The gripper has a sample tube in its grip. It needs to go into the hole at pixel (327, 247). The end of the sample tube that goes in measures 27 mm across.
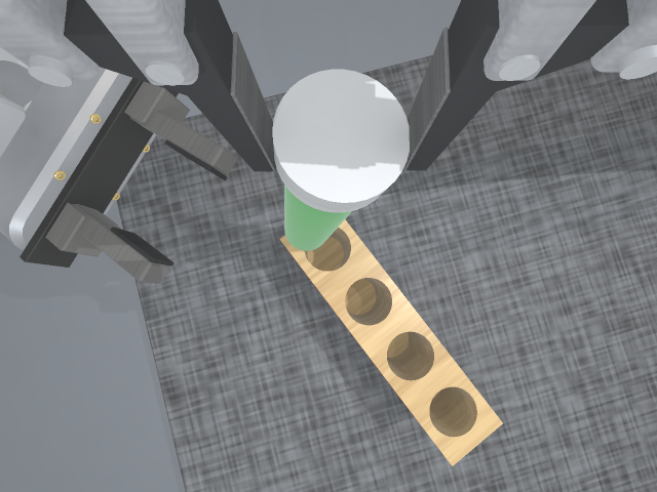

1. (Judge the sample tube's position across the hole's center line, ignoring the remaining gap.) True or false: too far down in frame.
False
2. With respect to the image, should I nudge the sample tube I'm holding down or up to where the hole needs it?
down
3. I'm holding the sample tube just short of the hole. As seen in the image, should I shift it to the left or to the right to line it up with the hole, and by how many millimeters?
To the right, 13.0 mm
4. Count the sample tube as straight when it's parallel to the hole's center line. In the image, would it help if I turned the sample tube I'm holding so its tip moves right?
Yes
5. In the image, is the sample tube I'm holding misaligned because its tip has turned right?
No
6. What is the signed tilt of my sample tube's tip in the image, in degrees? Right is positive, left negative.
-5°
